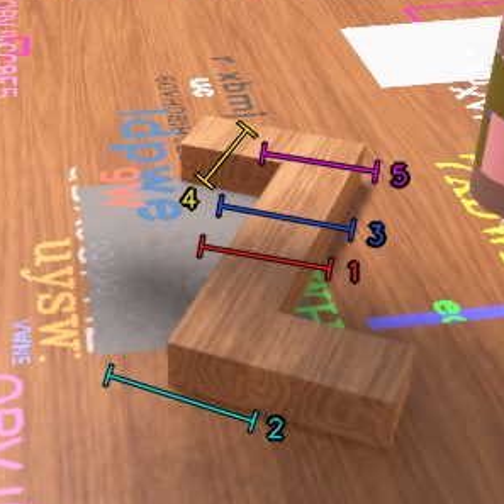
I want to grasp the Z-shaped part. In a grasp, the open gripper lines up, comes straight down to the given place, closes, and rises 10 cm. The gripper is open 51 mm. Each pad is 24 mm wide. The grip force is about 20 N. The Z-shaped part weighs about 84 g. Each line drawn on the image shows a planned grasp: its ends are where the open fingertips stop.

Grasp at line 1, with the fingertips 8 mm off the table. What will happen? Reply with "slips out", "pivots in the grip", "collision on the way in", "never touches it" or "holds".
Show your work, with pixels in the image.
Open fingertips: (201, 246) and (329, 268)
Way in: clear.
The fingers overlap it by 11 mm from their tips.
Width at the pads: 29 mm
Once gripped, the pads press on it head-on.
Weight: about 84 g
Center of mass: (278, 250), 4 mm horizontally from the middle of where it's gripped
The pads can hold that.
Answer: holds
